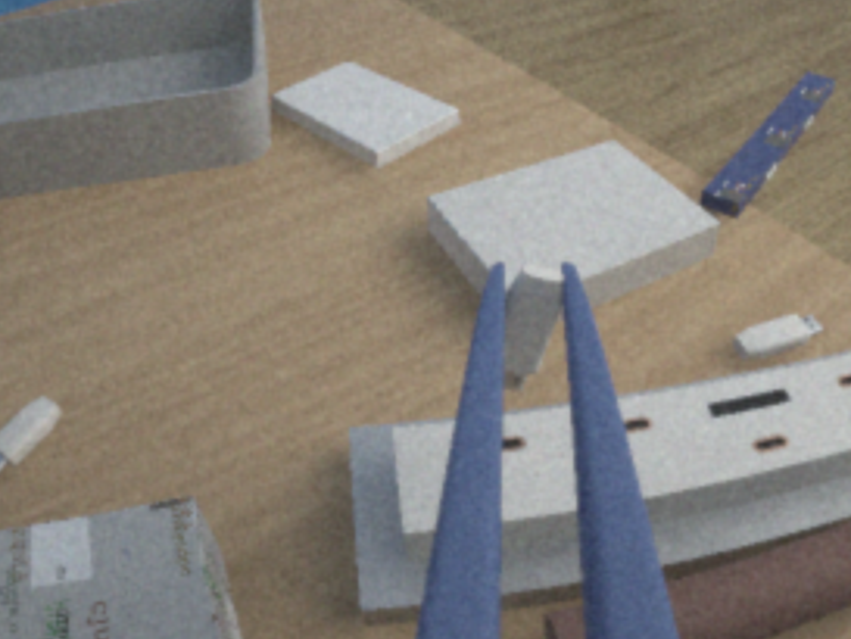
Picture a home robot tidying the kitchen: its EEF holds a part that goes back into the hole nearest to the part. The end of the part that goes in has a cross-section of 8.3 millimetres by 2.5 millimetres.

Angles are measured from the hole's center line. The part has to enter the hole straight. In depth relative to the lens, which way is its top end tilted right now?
Away from the lens
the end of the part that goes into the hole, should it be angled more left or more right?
right
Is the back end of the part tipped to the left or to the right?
right
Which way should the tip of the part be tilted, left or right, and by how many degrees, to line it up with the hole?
Right, 14 degrees
